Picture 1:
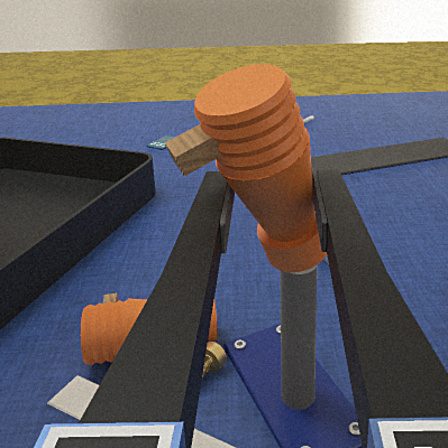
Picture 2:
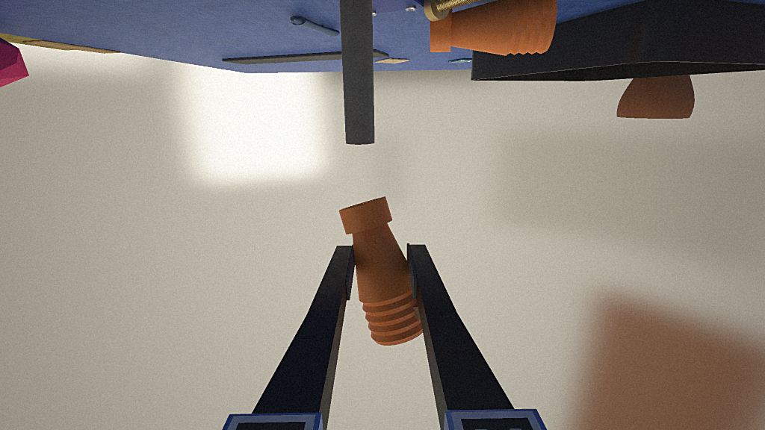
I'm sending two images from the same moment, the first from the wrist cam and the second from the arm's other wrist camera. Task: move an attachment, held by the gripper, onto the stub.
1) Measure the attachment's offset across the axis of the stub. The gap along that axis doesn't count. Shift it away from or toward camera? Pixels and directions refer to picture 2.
Away
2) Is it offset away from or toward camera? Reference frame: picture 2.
Toward
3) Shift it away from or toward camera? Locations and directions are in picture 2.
Away
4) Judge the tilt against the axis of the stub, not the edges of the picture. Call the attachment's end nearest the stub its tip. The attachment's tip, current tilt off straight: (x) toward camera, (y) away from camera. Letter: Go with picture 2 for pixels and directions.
y
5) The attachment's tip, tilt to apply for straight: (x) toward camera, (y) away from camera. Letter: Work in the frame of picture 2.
x
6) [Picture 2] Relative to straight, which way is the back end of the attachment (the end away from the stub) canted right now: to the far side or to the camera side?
Camera side
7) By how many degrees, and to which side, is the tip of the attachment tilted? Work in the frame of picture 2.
15° to the left
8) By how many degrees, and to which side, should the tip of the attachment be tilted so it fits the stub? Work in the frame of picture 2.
15° to the right
